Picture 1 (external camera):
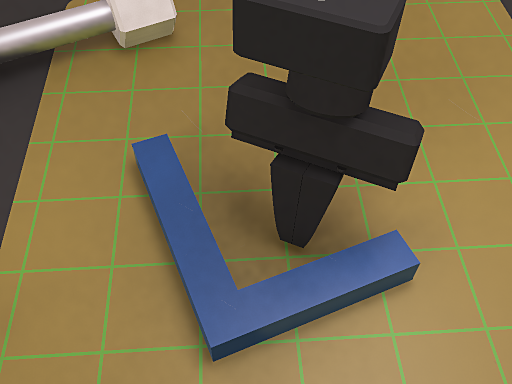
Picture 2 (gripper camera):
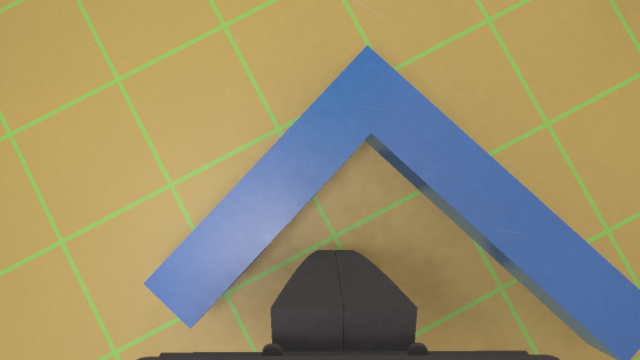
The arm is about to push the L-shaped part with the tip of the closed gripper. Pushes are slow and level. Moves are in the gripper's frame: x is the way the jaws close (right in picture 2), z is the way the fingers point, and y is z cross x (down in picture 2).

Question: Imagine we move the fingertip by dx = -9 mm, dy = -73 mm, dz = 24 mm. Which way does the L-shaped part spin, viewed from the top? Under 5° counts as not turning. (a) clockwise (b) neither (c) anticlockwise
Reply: a
